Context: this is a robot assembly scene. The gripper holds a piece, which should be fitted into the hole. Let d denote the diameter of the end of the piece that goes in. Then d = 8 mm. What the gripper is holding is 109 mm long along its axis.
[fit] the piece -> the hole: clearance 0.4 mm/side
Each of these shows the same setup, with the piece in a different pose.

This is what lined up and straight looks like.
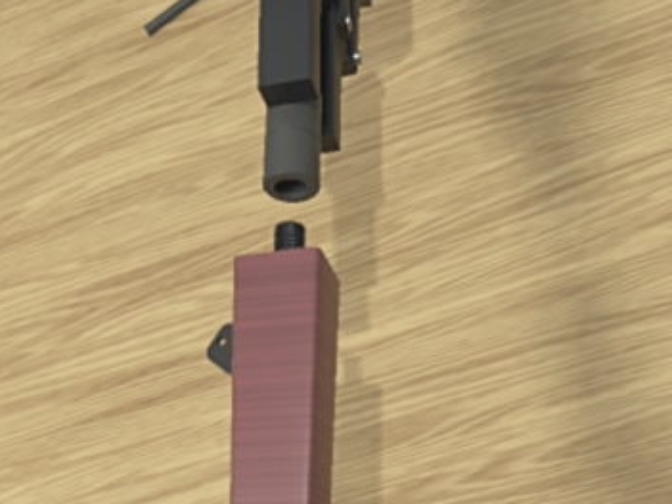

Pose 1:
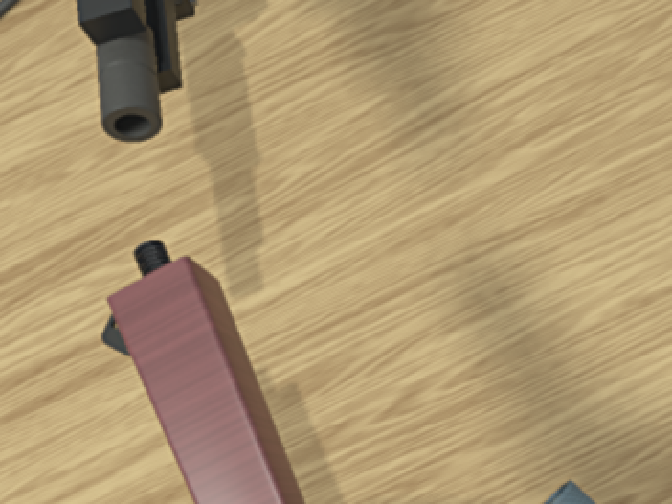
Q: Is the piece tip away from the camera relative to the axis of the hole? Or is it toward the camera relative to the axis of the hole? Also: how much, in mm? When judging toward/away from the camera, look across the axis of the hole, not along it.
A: away, 6.7 mm
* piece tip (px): (148,248)
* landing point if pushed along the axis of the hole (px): (138,142)
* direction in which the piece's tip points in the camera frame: [-0.42, -0.85, 0.31]

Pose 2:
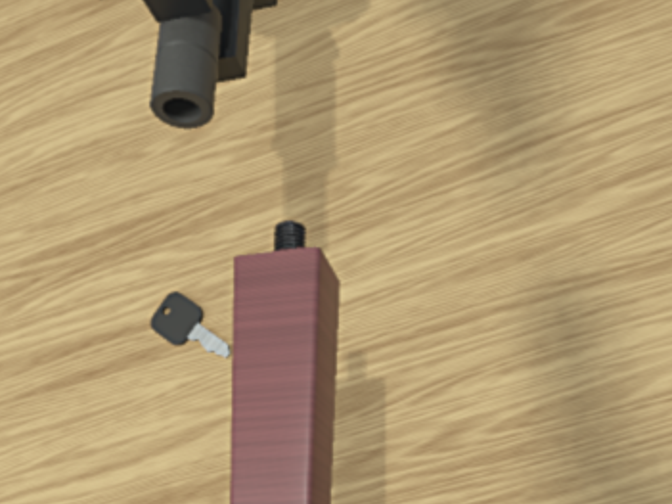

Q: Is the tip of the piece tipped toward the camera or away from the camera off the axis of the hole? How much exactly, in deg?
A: 0°

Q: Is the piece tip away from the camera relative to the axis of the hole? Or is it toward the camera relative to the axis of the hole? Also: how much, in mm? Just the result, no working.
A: away, 15.7 mm
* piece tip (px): (290,227)
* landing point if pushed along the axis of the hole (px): (292,160)
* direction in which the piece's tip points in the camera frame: [0.00, -0.93, 0.38]

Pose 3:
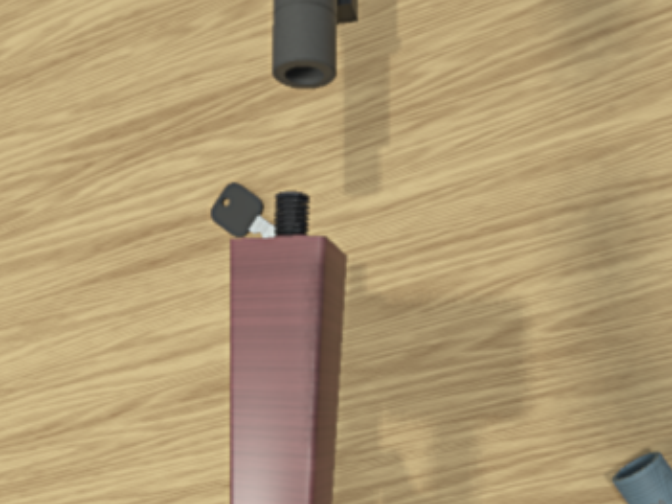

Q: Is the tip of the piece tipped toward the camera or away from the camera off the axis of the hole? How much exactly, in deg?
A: toward, 1°

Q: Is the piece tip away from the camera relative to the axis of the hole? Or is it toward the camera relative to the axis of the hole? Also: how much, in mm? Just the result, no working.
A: away, 0.5 mm
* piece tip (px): (292,195)
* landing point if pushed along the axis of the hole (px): (293,76)
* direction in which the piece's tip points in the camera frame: [0.02, -0.99, 0.13]

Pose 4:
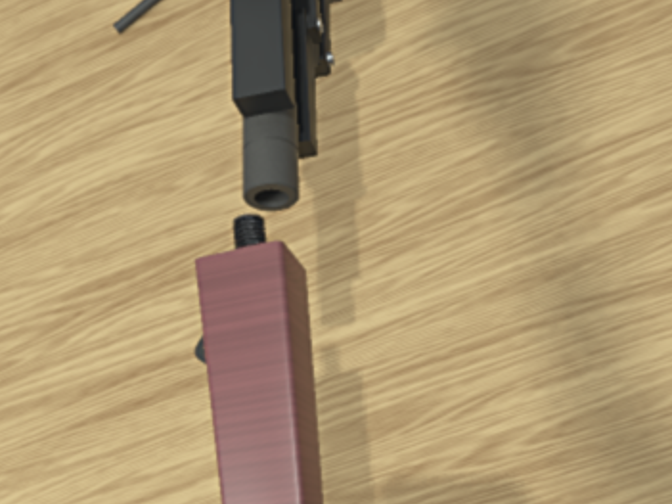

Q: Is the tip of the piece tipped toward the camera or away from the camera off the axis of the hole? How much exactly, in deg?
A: toward, 2°

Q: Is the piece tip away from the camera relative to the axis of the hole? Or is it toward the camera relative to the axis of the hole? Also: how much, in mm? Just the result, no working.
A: toward, 7.4 mm
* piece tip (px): (248,220)
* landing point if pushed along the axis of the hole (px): (248,182)
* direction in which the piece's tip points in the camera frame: [-0.12, -0.94, 0.31]
